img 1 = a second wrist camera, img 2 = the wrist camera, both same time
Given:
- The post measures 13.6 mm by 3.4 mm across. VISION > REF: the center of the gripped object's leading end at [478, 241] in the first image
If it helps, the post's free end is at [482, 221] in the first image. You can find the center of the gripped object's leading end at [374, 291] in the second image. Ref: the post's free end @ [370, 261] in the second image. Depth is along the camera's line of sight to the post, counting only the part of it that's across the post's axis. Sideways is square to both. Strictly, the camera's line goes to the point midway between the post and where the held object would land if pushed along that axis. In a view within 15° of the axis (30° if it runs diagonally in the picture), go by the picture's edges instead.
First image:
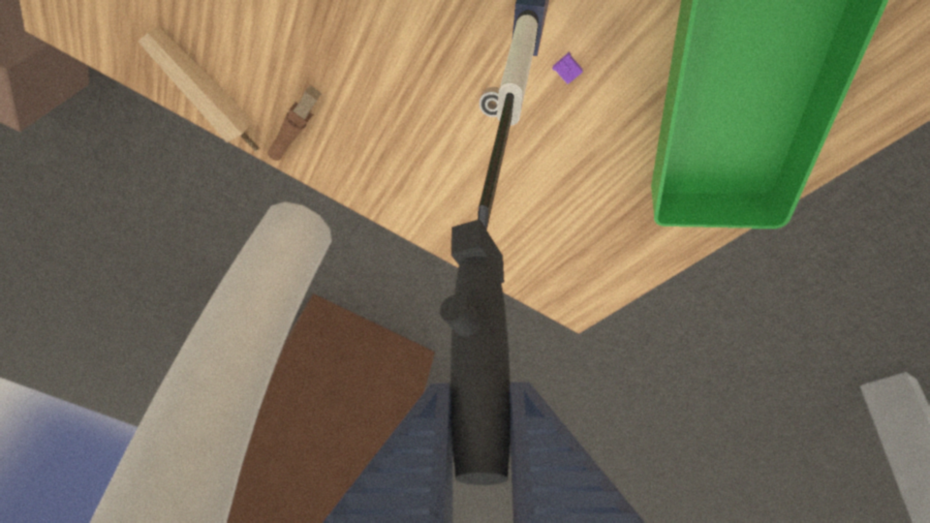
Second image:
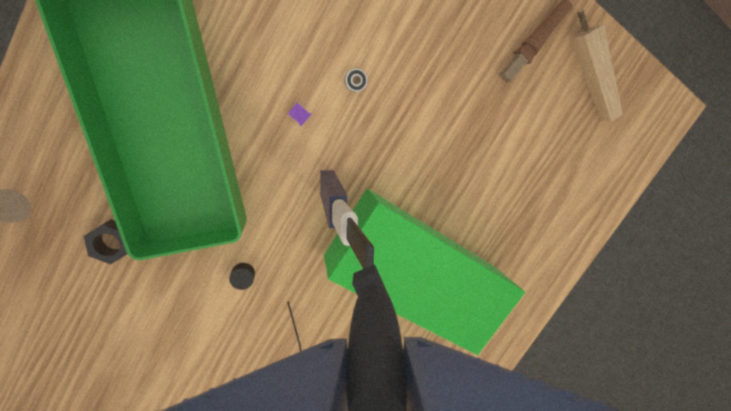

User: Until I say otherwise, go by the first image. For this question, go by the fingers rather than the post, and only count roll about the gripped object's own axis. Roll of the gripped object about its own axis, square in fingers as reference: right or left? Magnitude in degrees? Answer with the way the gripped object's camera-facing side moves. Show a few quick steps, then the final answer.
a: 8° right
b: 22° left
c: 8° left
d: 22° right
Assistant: Across its leading end, its midline runs from [464, 245] to [492, 237]
Square in the fingers, that would run from [463, 242] to [493, 241]
So it's rolled about 22° left
Answer: b
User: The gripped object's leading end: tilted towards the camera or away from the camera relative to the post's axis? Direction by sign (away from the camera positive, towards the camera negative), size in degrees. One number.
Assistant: 2
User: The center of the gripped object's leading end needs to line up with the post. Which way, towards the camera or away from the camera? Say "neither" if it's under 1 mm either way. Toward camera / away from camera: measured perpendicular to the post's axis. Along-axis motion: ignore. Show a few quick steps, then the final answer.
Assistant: The first image: leading end at [478, 241], post at [482, 221]
The second image: leading end at [374, 291], post at [370, 261]
Let g be the gap along the axis, d the offset away from the first image's camera, and s the offset to the right in the first image
s ≈ 0.2 mm
In the first image it looks 6.0 mm out along the axis: 0.76 g + 0.65 d = 6.0
In the second image it looks 10.1 mm out along the axis: 0.35 g - 0.72 d - 0.6 s = 10.1
Solving: g = 14.2 mm, d = -7.3 mm
Answer: Away
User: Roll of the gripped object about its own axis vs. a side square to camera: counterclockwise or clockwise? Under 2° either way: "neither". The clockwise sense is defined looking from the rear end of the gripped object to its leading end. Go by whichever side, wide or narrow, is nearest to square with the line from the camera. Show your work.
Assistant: Across its leading end, its midline runs from [464, 245] to [492, 237]
Square to the camera, that would run from [463, 241] to [493, 241]
So it's rolled about 22° counterclockwise
Answer: Counterclockwise
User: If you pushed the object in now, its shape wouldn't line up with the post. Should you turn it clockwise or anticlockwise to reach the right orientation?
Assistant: Turn it clockwise.
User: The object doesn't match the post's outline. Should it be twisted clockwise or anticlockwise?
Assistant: clockwise
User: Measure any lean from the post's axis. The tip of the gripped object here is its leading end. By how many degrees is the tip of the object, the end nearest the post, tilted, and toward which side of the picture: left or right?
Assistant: 11° to the left
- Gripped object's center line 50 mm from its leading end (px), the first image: [480, 407]
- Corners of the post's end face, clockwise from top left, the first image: [480, 209], [485, 209], [484, 233], [479, 232]
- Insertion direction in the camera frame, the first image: [0.19, -0.81, 0.56]
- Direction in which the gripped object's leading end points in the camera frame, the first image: [0.00, -0.82, 0.57]
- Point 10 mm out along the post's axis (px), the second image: [375, 268]
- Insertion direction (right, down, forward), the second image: [-0.19, -0.17, 0.97]
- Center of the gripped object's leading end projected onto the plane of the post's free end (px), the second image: [367, 278]
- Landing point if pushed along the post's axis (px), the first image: [486, 206]
